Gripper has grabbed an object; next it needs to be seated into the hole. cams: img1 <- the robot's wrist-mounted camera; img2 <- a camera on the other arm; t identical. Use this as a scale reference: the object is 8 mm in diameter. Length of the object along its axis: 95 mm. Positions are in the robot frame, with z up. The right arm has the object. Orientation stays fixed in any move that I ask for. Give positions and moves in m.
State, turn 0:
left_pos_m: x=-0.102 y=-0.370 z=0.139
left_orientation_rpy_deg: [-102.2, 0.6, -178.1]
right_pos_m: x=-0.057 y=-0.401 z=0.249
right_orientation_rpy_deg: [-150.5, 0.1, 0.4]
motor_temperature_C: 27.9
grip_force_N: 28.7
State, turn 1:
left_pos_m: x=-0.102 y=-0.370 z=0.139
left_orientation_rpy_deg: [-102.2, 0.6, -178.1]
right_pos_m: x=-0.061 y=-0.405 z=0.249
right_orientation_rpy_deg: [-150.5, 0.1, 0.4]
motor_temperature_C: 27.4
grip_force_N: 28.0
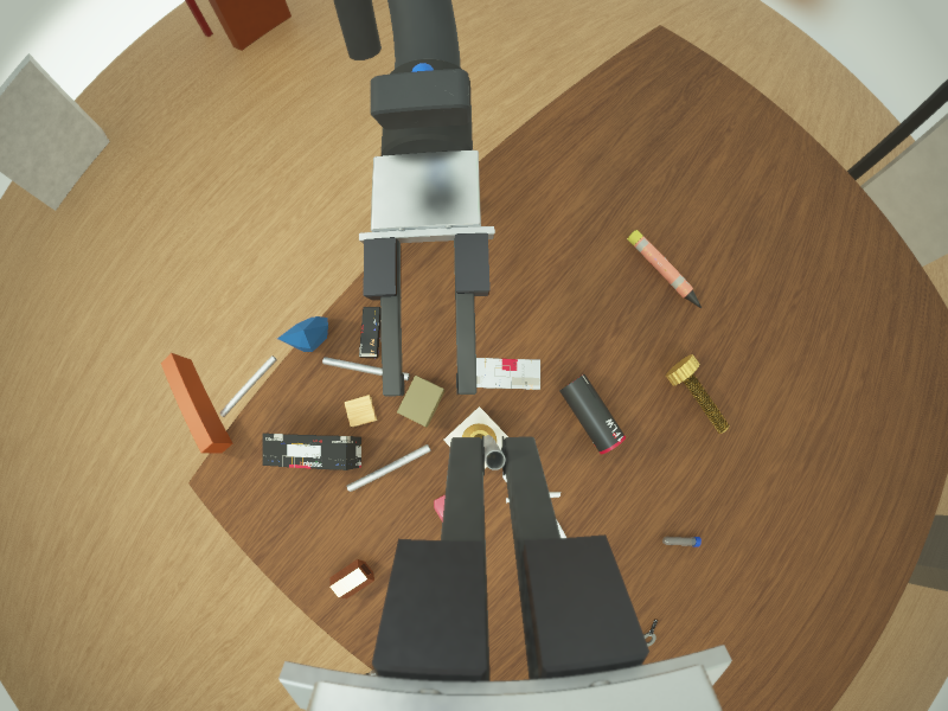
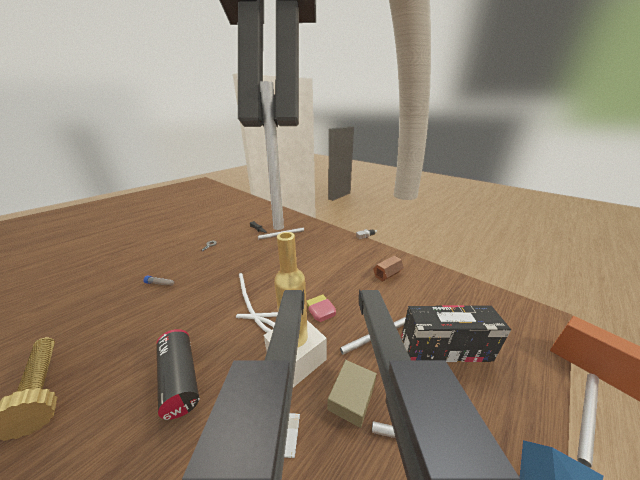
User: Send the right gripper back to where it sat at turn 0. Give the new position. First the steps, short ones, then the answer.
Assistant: Now at x=-0.061 y=-0.405 z=0.249
Move by x=0.004 y=0.004 z=0.000
x: -0.061 + 0.004 = -0.057
y: -0.405 + 0.004 = -0.401
z: 0.249 + 0.000 = 0.249
Answer: x=-0.057 y=-0.401 z=0.249
